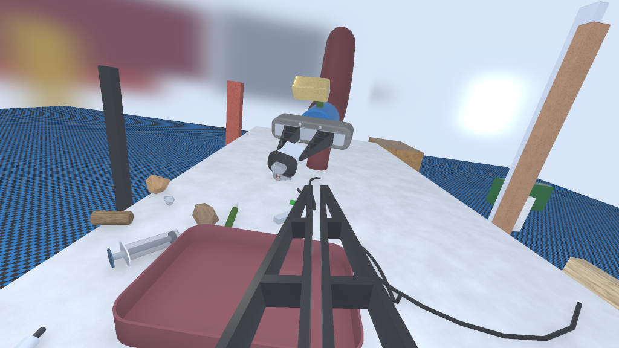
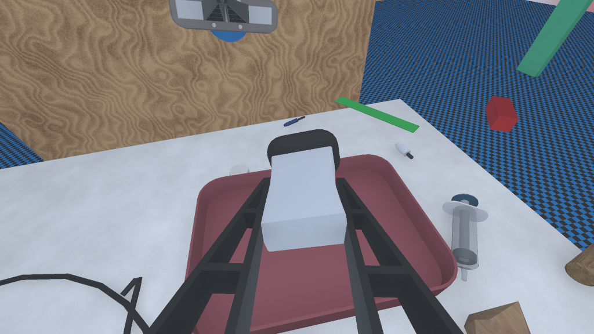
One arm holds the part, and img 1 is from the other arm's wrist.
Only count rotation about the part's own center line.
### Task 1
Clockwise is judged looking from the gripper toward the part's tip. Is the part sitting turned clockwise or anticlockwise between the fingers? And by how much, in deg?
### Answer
anticlockwise, 11 deg

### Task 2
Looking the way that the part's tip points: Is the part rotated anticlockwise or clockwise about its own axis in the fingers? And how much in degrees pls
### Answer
anticlockwise, 11 deg
